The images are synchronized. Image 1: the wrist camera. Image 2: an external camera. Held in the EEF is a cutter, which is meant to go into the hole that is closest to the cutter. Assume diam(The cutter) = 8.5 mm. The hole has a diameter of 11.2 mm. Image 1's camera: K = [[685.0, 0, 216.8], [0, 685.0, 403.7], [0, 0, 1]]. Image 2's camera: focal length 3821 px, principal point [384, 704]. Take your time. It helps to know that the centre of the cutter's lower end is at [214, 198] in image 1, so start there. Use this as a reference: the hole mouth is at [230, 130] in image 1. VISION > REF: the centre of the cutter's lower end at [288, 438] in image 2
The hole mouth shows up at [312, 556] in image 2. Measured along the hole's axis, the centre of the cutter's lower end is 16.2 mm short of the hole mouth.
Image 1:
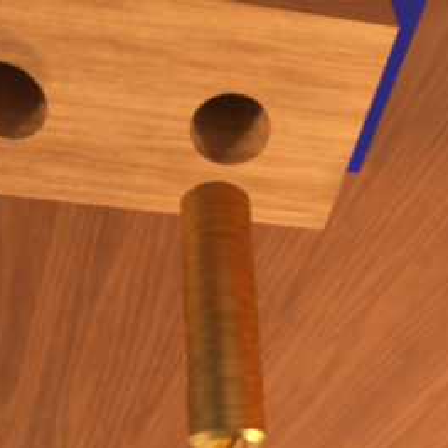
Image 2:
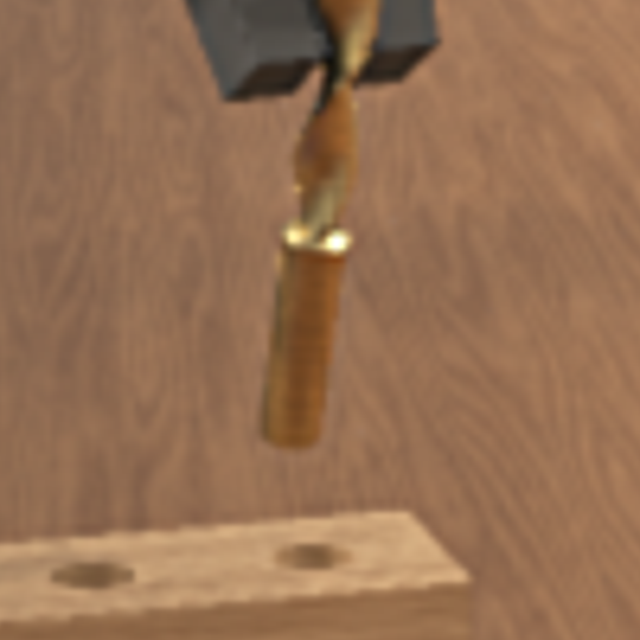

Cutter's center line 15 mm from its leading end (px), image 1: [220, 310]
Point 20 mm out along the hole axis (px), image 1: [235, 233]
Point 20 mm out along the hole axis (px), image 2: [311, 412]
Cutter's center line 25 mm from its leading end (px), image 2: [310, 270]
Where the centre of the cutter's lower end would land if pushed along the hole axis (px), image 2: [290, 554]
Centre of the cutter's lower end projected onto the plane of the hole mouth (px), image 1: [212, 117]
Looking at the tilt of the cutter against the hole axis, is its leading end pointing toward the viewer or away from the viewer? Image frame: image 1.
Toward
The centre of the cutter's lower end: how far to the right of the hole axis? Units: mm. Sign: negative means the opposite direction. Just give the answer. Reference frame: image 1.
-2.3
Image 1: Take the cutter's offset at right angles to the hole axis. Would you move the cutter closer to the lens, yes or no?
No
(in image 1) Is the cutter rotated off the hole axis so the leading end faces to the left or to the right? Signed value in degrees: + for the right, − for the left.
-1
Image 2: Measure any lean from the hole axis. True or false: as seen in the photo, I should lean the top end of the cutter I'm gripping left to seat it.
True
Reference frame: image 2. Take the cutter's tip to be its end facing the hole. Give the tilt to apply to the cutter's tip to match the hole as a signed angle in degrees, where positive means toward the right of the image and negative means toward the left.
+7°
